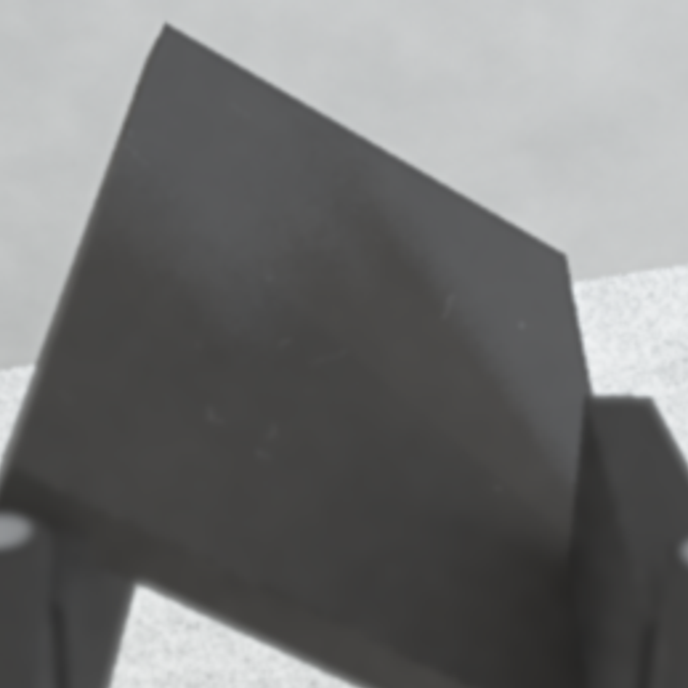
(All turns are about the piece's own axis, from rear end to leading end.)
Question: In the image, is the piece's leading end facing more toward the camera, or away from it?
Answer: Away
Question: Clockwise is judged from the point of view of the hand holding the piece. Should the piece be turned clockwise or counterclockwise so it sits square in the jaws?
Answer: Counterclockwise
